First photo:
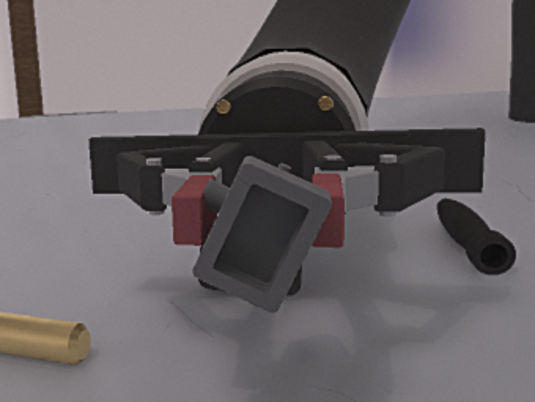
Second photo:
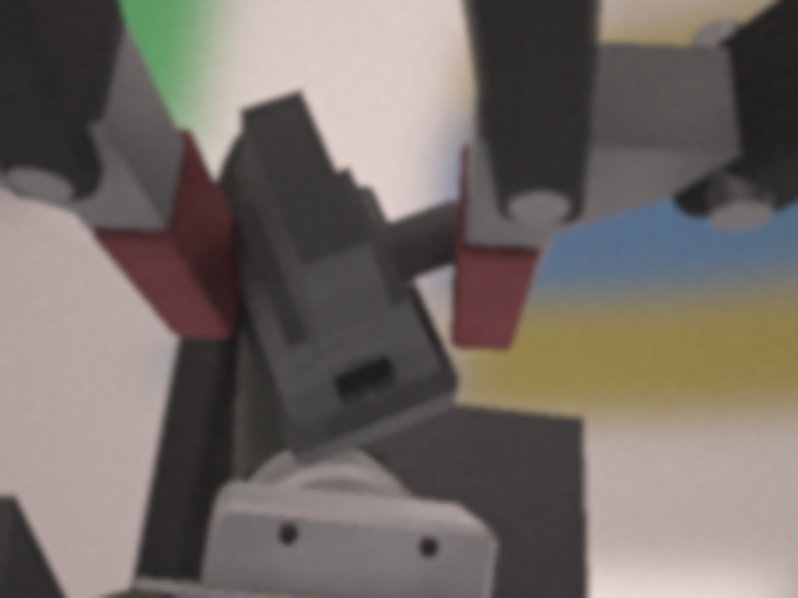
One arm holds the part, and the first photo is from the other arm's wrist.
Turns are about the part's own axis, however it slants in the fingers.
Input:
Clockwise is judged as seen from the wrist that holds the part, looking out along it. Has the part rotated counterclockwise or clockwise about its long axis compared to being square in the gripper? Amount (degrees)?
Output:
Counterclockwise, 26°

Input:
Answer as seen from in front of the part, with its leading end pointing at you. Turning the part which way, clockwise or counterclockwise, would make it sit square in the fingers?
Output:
Counterclockwise

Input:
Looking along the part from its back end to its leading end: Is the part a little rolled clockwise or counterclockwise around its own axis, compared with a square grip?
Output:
Counterclockwise
